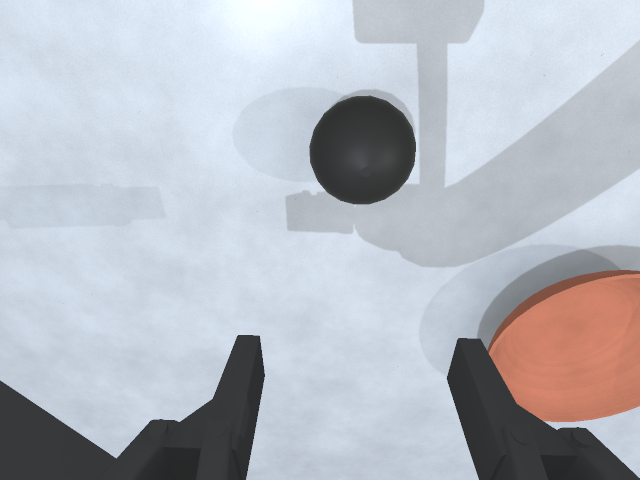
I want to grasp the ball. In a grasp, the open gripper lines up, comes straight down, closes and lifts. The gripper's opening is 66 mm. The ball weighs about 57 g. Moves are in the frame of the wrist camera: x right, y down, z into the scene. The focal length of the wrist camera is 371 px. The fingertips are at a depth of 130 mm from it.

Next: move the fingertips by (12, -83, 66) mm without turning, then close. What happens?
It's held firmly, and lifts cleanly.

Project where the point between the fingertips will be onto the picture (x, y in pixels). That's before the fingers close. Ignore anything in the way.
(367, 161)

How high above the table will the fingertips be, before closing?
35 mm

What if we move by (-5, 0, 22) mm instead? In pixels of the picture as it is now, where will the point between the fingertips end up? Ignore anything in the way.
(339, 341)

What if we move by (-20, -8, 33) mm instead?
(302, 315)
